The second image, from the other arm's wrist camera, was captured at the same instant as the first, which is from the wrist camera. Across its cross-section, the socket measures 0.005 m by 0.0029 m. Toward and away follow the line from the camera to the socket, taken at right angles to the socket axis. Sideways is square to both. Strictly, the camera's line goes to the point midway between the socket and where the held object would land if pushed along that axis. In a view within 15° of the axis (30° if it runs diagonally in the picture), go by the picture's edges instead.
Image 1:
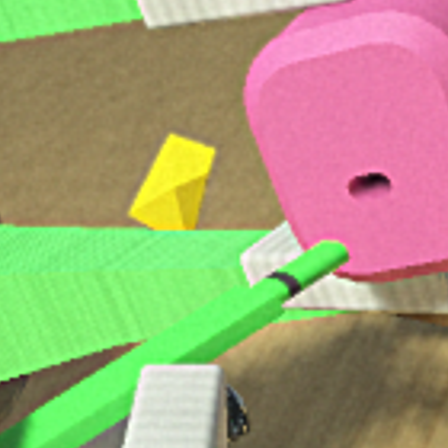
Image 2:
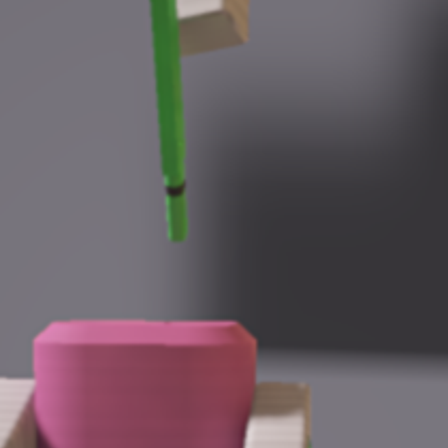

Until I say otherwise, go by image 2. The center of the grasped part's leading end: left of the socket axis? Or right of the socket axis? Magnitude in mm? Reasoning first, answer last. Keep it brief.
Tip at (178, 235), socket at (166, 323)
Gap along the axis ≈ 11.8 mm
Pushed straight in, it lands at (179, 323)
Its miss has a component of 12.9 px right
Scale that way ≈ 7.37 px/mm
Offset = 12.9 / 7.37 = 1.8 mm
=> Right, 1.8 mm

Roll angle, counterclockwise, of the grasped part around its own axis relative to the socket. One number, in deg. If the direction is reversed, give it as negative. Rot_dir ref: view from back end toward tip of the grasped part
-2

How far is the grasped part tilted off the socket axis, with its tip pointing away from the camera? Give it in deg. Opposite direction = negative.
29

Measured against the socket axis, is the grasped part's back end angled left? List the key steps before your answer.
Tip at (178, 235)
20 mm back along its center line: (169, 90)
If it were straight, that would be at (177, 83)
The difference has a component of 8.6 px left
At about 7.76 px/mm, that's 8.6 / 7.76 = 1.1 mm
Its back end leans asin(1.1 / 20) = 3° that way, so its tip points right
=> Yes

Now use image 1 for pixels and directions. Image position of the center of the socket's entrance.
(369, 186)

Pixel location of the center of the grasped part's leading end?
(336, 251)

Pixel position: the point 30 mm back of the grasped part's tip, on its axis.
(100, 400)

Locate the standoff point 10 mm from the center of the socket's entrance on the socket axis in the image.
(335, 227)

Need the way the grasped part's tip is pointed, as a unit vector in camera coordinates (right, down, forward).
[0.75, -0.51, 0.42]

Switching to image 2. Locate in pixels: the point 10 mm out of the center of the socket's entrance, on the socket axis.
(165, 248)

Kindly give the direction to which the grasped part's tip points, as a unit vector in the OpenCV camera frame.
[0.00, 0.80, 0.60]

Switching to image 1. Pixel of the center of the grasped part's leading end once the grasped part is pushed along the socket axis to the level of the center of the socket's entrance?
(375, 201)
